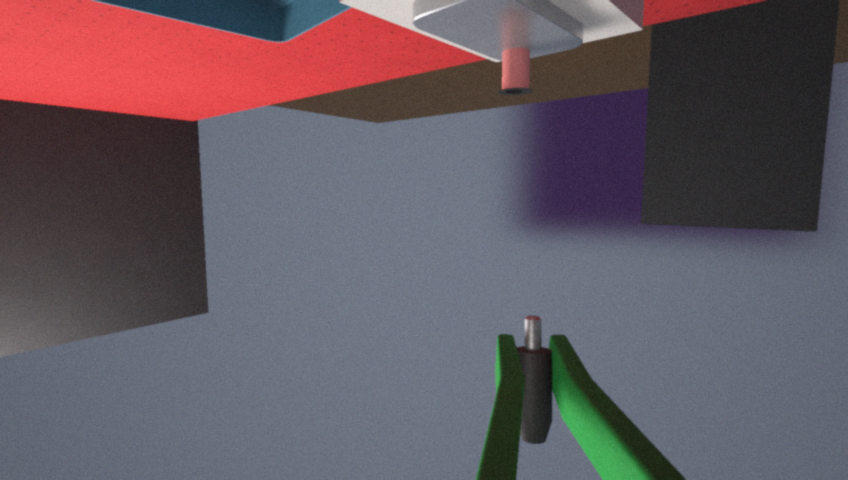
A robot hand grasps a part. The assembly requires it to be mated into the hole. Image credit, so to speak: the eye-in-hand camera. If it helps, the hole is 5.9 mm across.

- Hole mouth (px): (515, 91)
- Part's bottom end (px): (533, 316)
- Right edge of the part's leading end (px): (538, 316)
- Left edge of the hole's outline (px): (505, 91)
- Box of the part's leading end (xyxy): [527, 315, 538, 317]
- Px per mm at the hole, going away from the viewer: 0.7
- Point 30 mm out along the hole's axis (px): (513, 186)
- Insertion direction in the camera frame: [0.00, -0.99, -0.11]
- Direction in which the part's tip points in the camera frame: [0.00, -1.00, 0.03]
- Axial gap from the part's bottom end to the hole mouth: 73 mm
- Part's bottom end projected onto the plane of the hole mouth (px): (539, 90)
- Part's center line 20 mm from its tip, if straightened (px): (531, 374)
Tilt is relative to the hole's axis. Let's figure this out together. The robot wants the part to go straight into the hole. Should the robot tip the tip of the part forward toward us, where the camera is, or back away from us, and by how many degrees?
Forward toward us, 8 degrees.
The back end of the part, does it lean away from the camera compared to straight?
No
